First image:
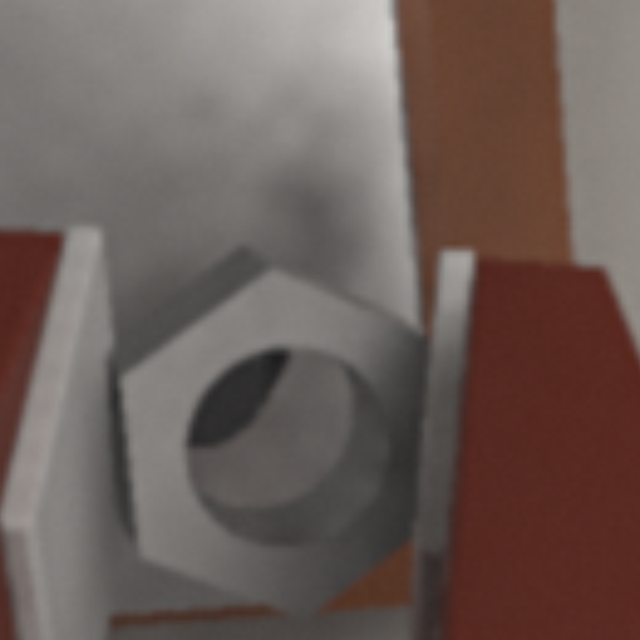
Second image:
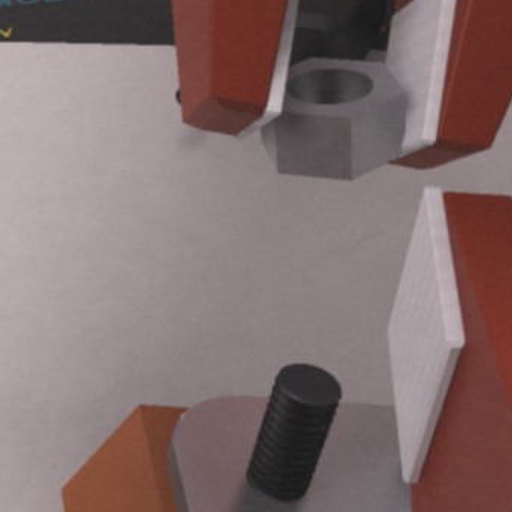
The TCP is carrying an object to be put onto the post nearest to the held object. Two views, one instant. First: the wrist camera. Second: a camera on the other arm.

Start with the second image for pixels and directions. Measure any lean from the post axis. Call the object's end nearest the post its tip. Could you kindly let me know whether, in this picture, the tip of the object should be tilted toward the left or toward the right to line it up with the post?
The tip should be tilted toward the left.

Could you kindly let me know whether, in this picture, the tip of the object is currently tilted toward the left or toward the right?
The tip is tilted toward the right.

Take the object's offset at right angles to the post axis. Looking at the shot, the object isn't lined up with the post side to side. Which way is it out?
Left

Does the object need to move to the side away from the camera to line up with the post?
Yes
